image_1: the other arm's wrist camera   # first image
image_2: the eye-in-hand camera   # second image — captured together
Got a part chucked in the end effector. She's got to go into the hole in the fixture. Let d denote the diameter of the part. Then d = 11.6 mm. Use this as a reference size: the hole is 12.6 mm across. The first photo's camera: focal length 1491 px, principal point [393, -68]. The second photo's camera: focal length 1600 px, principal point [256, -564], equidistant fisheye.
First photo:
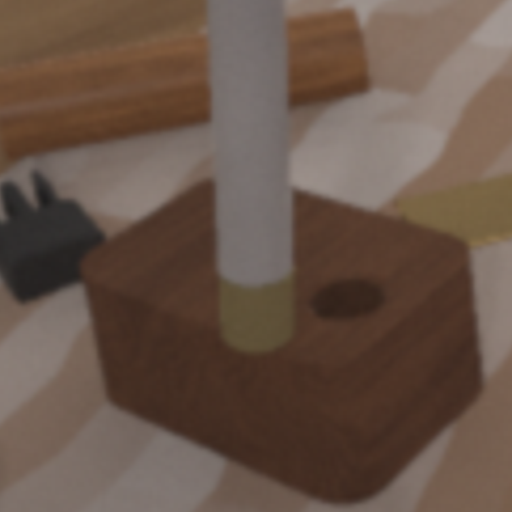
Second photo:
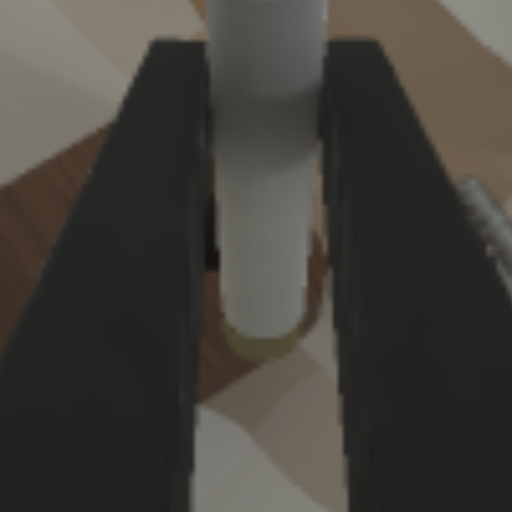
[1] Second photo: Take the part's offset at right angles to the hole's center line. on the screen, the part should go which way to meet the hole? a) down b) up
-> b
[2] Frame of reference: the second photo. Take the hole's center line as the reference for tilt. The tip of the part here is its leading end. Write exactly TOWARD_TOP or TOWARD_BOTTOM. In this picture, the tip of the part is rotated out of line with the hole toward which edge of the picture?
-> TOWARD_BOTTOM
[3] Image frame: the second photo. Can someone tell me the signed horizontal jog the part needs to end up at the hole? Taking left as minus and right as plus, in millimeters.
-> -7.6 mm
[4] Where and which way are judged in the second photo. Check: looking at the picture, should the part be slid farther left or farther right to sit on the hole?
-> Farther left
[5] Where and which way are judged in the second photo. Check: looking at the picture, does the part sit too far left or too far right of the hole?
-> Too far right
